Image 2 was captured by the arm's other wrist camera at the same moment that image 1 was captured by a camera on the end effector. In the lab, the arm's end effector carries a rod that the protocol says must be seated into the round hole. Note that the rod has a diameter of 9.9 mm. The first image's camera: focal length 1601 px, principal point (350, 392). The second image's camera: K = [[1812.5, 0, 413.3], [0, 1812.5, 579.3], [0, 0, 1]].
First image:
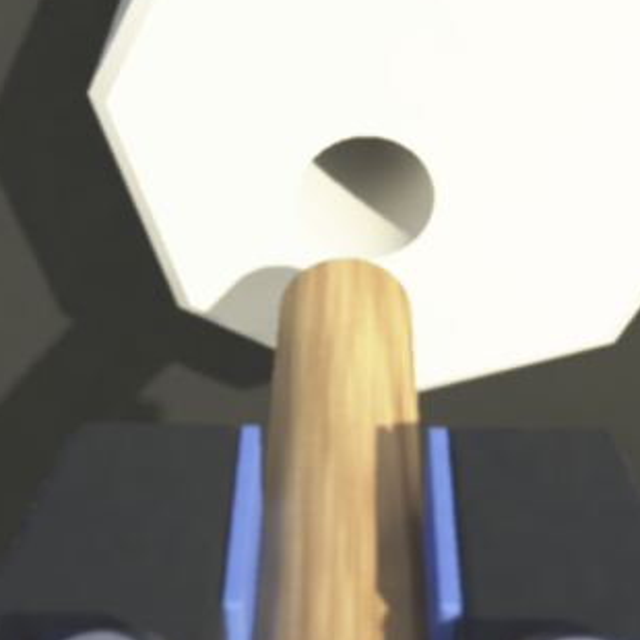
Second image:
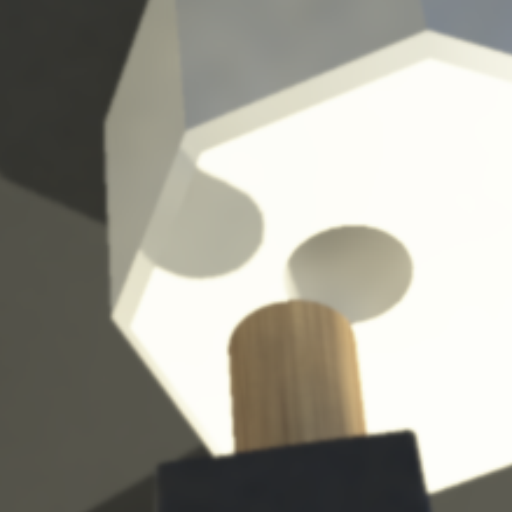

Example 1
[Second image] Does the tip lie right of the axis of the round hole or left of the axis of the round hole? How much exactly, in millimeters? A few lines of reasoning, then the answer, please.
Tip at (292, 348), round hole at (348, 276)
Gap along the axis ≈ 8.8 mm
Pushed straight in, it lands at (282, 270)
Its miss has a component of 64.5 px left
Scale that way ≈ 12.56 px/mm
Offset = 64.5 / 12.56 = 5.1 mm
Answer: Left, 5.1 mm
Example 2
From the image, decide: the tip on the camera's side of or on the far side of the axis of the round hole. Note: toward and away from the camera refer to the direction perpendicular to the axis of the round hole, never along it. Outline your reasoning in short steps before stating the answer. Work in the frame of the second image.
The second image: tip at (292, 348), round hole at (348, 276)
The first image: tip at (345, 314), round hole at (366, 198)
Let g be the gap along the axis, d the offset away from the second image's camera, and s the offset to the right in the second image
s ≈ -5.1 mm
In the second image it looks 4.7 mm out along the axis: 0.67 g + 0.74 d + 0.02 s = 4.7
In the first image it looks -1.6 mm across the axis (right is positive): 1.0 d + 0.02 s = -1.6
Solving: g = 8.8 mm, d = -1.5 mm
Answer: Camera's side
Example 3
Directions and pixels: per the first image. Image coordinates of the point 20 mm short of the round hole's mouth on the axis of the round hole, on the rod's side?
(367, 335)
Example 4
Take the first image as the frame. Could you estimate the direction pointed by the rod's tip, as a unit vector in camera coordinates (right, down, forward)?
[0.00, -0.58, 0.82]
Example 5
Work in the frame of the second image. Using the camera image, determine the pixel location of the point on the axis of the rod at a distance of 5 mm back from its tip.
(296, 394)
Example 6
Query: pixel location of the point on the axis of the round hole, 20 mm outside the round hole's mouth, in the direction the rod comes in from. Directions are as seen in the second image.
(377, 459)
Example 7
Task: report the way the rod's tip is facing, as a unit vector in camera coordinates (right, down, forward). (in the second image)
[-0.10, -0.78, 0.62]
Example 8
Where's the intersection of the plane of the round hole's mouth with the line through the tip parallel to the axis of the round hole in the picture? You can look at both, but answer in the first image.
(346, 257)
